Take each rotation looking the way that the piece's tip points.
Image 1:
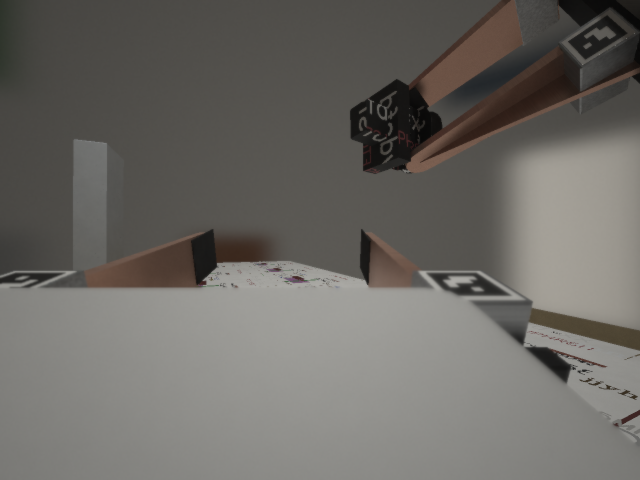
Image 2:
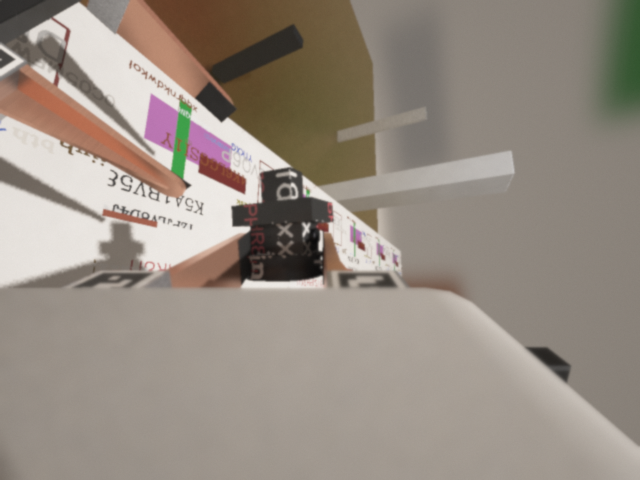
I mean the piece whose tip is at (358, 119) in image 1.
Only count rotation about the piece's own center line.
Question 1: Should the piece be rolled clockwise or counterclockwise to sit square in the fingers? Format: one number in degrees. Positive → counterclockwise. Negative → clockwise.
-22.9
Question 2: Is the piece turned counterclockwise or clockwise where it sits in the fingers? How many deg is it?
counterclockwise, 22.9 degrees
